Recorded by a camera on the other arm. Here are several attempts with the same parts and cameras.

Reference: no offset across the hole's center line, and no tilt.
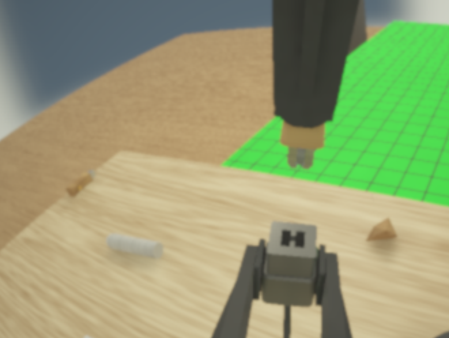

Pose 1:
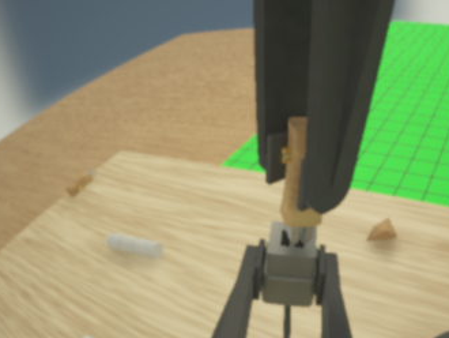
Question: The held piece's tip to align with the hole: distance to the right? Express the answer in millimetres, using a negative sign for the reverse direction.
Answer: -1.6
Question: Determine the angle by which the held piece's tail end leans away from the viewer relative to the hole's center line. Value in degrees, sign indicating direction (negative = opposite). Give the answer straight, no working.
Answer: 7.9
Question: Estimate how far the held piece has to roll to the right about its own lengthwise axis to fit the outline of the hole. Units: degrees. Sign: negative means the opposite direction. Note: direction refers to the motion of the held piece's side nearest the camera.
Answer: -16.8
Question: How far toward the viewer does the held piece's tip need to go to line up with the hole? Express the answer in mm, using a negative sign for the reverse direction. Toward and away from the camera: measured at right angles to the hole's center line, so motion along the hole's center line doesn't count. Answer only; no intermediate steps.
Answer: -1.9
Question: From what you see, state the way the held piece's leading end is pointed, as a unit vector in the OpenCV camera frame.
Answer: [-0.11, 0.83, 0.54]

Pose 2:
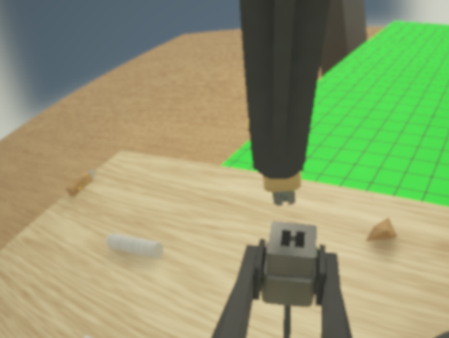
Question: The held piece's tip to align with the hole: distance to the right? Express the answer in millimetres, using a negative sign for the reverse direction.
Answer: 3.4
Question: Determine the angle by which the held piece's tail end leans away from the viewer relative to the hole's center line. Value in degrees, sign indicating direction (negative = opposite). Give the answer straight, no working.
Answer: -2.5
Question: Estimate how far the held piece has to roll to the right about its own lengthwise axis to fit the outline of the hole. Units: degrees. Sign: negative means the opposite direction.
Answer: -5.0
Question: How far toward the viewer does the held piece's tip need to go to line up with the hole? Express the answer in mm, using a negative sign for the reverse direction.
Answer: 8.2
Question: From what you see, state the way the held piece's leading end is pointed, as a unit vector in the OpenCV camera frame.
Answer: [0.06, 0.73, 0.68]

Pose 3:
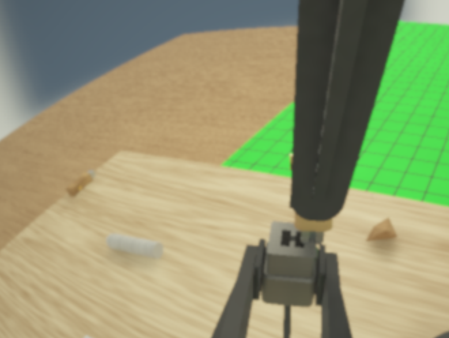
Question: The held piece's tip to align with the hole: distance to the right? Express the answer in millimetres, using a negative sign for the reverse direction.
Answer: -6.0
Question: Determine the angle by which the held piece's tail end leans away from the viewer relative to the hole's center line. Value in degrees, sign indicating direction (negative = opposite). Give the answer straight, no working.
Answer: 0.0
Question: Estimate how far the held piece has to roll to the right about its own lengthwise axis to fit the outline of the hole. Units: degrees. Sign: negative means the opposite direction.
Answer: -1.6
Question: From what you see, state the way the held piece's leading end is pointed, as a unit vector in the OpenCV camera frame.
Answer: [-0.05, 0.76, 0.65]

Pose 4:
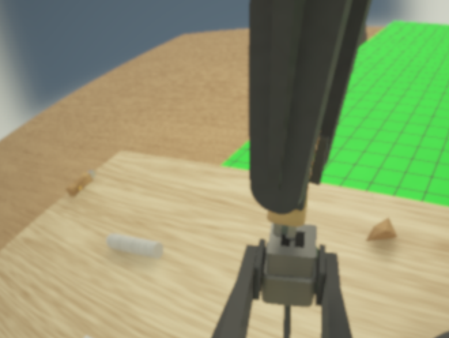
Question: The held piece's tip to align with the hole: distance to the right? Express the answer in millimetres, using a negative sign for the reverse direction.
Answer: 2.7
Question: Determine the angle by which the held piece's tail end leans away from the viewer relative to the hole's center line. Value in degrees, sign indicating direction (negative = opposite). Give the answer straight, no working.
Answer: -0.6
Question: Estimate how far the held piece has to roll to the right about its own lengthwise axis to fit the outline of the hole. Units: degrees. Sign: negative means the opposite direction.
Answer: 2.9
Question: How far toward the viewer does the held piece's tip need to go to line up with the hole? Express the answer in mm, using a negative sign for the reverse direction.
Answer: 0.3
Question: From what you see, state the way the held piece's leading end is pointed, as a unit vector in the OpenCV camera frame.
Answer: [-0.13, 0.74, 0.66]

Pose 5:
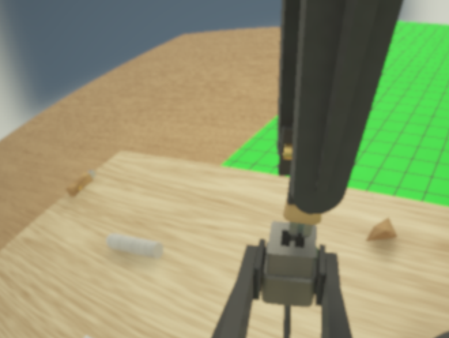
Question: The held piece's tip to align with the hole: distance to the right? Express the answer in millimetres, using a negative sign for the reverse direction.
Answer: -2.0
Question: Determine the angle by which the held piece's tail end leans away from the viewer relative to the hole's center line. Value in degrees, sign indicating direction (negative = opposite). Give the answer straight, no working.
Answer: 0.4
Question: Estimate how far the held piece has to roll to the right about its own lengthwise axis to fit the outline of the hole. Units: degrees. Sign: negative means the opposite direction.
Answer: 1.9
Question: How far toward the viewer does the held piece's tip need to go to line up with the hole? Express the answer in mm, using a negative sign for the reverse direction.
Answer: 1.0
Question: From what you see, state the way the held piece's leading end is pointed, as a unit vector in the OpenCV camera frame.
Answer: [-0.13, 0.75, 0.64]

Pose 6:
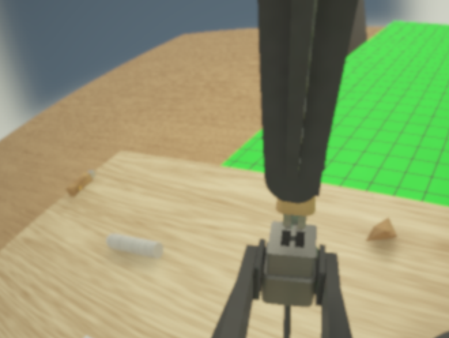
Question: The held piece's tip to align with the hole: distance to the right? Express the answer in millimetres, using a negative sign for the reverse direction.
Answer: 0.0
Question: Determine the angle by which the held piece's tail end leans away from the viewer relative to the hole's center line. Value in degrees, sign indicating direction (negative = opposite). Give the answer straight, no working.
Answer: -0.1
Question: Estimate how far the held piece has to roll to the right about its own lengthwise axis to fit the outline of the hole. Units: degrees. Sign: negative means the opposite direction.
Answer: 0.0
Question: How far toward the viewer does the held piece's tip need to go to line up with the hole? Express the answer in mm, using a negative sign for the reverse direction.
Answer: 0.0
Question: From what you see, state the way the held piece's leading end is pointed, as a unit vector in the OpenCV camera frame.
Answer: [-0.09, 0.75, 0.65]
